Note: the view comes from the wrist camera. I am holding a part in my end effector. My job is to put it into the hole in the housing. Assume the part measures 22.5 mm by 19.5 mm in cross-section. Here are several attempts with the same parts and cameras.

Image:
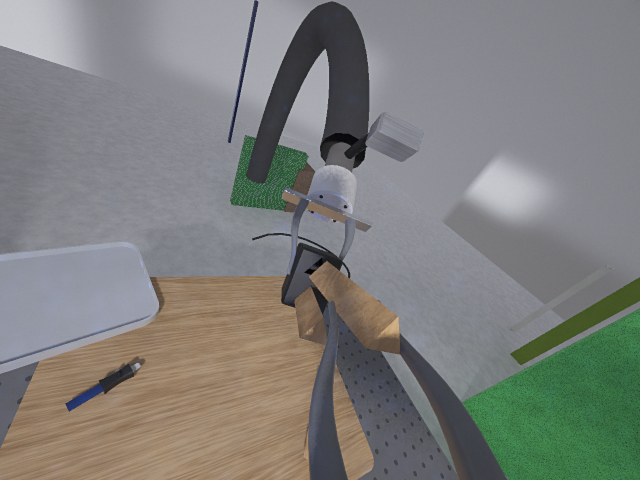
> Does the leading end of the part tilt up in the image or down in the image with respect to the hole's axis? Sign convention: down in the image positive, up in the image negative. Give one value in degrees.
-4.2
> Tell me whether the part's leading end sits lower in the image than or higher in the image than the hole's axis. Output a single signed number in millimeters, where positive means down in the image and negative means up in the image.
-2.3
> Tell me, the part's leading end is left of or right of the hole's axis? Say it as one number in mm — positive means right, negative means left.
0.7
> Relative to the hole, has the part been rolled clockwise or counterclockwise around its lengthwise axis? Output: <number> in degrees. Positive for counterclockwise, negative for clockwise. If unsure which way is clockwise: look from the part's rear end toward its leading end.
0.5
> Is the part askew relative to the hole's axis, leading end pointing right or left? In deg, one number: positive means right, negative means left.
-8.5
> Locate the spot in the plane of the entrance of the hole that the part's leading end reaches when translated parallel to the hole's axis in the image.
(317, 267)

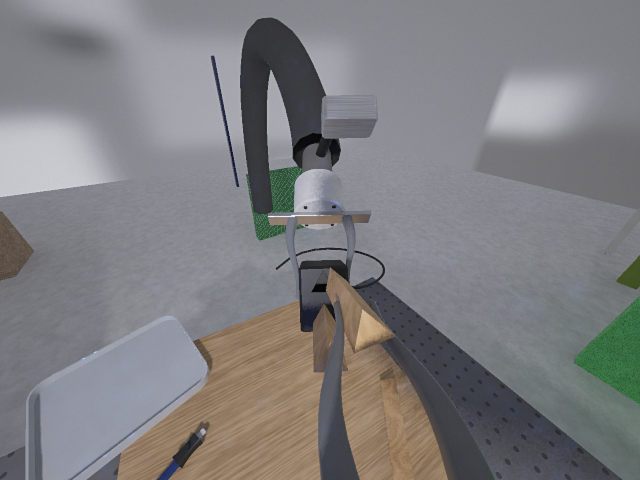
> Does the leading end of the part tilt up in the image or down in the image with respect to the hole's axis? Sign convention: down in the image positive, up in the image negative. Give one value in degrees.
-1.7
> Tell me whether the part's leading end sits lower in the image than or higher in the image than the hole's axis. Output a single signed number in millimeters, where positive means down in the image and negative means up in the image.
-5.0
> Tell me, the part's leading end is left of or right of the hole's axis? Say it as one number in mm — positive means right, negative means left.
10.5
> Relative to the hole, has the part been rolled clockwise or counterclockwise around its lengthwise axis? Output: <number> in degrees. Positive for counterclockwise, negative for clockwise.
18.6
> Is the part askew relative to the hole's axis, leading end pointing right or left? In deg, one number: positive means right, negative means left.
-3.9
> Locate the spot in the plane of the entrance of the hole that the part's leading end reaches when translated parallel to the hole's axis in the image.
(334, 279)

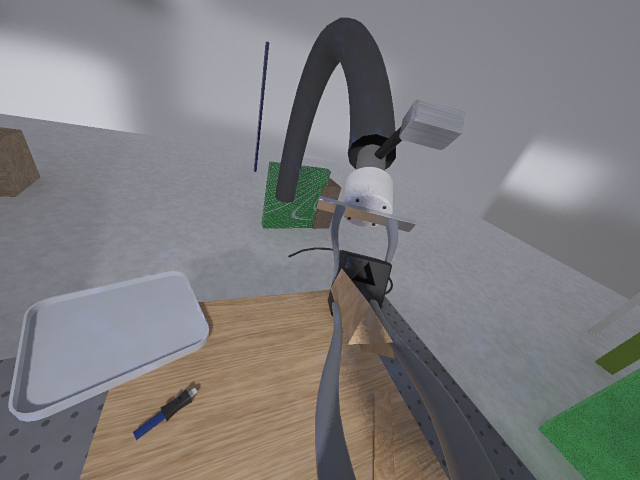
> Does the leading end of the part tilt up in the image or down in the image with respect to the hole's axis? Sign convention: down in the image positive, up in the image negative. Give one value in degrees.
-1.0
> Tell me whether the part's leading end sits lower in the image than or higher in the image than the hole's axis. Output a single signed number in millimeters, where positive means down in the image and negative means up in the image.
4.7
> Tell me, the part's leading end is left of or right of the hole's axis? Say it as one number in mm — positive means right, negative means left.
-23.1
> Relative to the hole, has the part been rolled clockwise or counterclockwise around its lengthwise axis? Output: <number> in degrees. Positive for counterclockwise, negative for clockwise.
15.6
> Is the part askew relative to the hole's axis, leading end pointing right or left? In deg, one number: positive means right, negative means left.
0.3
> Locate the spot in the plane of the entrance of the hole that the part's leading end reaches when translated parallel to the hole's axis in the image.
(341, 281)

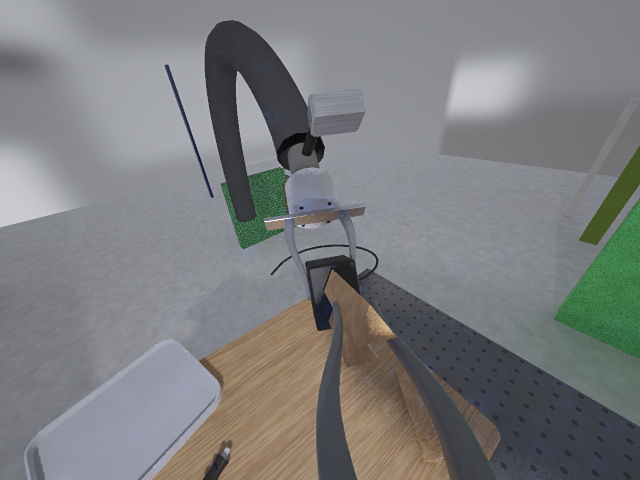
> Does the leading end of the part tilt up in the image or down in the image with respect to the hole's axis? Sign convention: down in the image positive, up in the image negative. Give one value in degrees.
0.0
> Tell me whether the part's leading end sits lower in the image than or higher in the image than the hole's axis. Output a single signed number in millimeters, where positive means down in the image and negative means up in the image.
0.3
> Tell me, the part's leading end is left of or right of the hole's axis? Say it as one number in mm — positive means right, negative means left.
0.0
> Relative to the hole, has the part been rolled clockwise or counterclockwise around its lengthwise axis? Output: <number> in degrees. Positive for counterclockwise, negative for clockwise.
0.0
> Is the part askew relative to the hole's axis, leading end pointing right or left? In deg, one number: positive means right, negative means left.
-0.2
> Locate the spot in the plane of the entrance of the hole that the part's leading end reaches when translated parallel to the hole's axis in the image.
(334, 281)

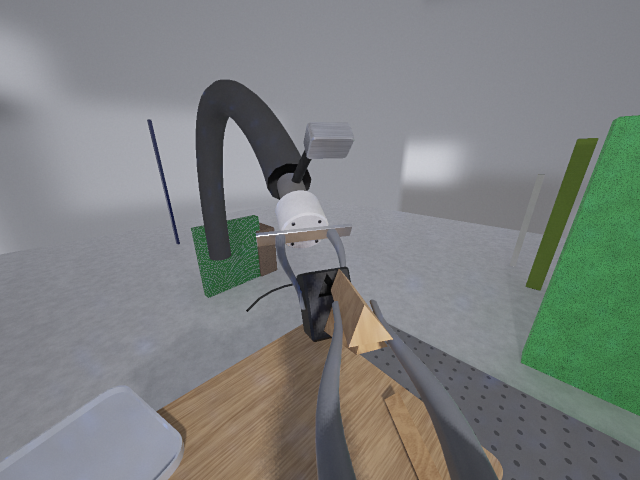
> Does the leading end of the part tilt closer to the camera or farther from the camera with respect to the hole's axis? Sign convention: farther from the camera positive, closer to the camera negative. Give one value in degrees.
11.9
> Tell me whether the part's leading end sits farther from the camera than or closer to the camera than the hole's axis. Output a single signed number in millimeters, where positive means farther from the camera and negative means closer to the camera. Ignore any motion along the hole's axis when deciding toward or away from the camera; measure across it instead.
10.2
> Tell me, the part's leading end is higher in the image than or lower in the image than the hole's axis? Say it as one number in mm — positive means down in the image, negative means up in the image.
-6.1
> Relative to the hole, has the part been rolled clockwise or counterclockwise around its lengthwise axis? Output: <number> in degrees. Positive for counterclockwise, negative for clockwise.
2.4
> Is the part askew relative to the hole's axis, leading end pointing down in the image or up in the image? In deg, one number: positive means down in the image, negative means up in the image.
-13.4
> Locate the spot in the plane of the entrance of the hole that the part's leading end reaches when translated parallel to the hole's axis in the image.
(339, 281)
